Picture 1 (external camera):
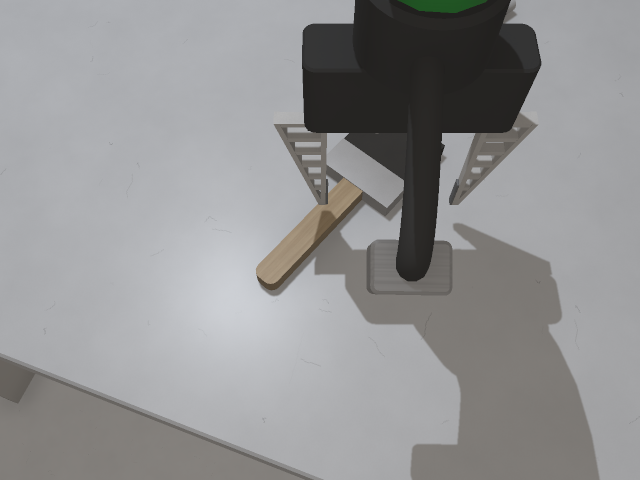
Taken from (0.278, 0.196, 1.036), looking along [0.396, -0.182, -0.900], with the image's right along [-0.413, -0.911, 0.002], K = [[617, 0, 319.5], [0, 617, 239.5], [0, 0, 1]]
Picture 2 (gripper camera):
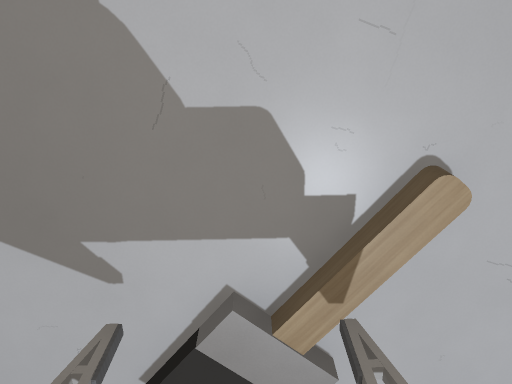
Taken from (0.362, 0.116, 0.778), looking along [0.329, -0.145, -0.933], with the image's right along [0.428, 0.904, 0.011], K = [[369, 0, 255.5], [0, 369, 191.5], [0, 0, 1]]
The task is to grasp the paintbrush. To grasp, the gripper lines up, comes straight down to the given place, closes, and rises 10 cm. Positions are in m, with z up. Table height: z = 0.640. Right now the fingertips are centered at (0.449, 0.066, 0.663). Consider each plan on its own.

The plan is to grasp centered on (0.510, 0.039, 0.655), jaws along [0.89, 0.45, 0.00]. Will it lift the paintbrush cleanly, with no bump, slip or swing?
No

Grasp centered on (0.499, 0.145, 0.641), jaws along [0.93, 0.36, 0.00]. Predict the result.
A finger hits the paintbrush on the way in.

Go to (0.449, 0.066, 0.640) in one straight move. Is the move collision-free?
No.

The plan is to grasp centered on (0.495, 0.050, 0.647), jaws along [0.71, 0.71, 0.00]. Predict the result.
It's held firmly, and lifts cleanly.

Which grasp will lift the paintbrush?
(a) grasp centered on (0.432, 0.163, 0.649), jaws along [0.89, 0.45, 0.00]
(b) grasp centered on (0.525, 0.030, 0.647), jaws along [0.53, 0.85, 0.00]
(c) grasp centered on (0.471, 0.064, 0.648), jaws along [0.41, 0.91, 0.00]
(c)

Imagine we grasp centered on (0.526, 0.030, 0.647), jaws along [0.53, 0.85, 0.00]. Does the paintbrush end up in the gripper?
No

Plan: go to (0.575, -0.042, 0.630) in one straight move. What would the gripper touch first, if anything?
The paintbrush

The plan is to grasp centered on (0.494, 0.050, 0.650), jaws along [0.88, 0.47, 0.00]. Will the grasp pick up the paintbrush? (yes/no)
yes

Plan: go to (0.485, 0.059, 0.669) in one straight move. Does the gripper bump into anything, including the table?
No.

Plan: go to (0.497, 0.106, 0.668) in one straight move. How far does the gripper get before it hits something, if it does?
All the way

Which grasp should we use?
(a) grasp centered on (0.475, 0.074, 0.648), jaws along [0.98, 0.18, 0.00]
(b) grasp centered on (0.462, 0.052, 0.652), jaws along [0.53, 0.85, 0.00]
(a)
